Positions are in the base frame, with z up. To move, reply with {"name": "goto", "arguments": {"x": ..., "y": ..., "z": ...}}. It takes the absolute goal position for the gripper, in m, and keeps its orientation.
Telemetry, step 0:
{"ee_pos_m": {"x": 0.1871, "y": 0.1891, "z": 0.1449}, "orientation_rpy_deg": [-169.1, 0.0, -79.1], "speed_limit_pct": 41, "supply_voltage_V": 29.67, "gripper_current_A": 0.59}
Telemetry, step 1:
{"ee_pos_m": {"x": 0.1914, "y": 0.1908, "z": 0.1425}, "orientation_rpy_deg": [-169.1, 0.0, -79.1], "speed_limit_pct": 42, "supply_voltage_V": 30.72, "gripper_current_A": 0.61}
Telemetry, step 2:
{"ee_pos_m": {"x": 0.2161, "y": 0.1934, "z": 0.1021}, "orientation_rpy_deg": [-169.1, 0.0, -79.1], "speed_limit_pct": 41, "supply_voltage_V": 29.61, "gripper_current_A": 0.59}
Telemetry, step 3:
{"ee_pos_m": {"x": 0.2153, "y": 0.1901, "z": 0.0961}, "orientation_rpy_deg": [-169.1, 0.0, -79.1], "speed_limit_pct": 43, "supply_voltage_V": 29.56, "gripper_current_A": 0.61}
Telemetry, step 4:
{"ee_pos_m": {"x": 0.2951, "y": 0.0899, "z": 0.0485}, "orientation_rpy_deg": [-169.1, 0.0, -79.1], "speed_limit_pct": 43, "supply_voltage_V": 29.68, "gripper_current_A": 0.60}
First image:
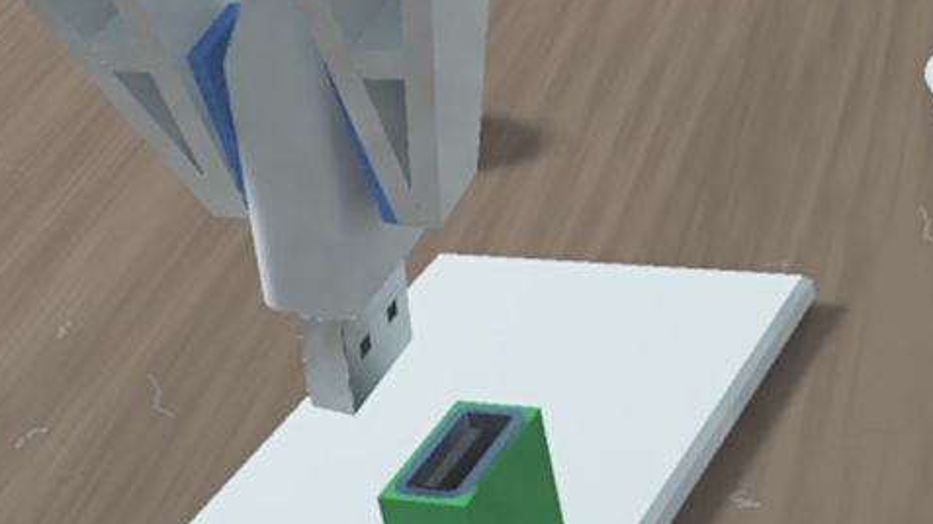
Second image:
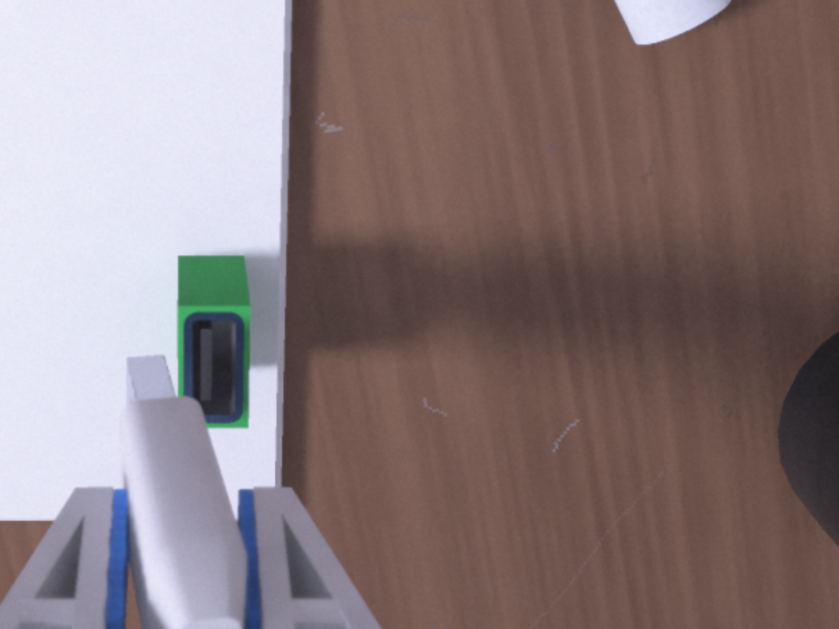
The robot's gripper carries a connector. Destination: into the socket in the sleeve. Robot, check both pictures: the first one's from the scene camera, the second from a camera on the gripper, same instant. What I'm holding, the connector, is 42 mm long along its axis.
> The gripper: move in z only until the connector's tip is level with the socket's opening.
{"name": "goto", "arguments": {"x": 0.2951, "y": 0.0899, "z": 0.0408}}

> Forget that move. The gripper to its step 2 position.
{"name": "goto", "arguments": {"x": 0.2161, "y": 0.1934, "z": 0.1021}}
